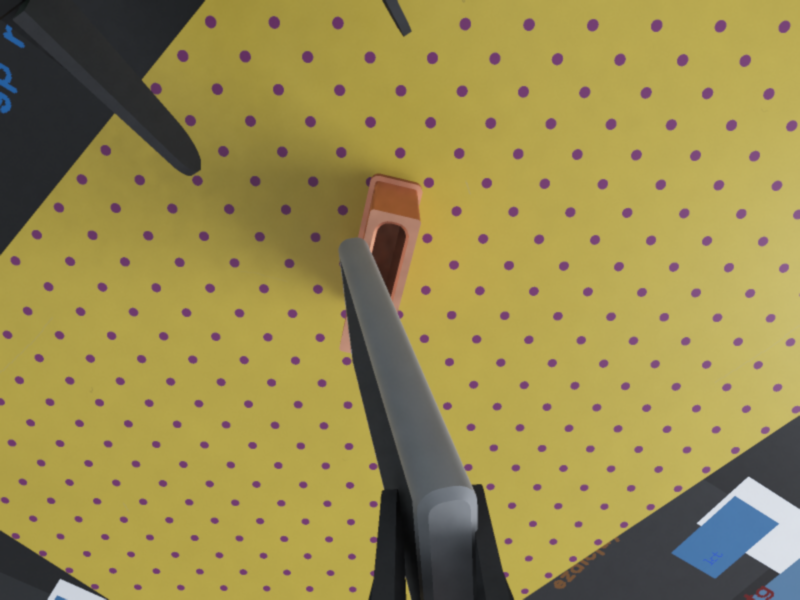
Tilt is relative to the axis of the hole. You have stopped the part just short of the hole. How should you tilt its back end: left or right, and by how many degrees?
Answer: Left, 11.4°
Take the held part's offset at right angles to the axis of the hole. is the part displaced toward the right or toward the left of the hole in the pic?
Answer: toward the left
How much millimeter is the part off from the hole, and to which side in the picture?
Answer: 5.8 mm to the left
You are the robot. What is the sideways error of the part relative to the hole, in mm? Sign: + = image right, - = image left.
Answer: -5.8 mm
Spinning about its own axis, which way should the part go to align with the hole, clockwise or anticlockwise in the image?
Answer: It should go clockwise.
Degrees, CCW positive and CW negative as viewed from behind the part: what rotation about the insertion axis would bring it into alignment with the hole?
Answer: -17.9°
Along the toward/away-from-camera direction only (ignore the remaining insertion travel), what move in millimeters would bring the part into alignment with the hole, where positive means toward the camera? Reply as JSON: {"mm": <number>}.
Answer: {"mm": -0.6}
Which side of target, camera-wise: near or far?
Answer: Near.
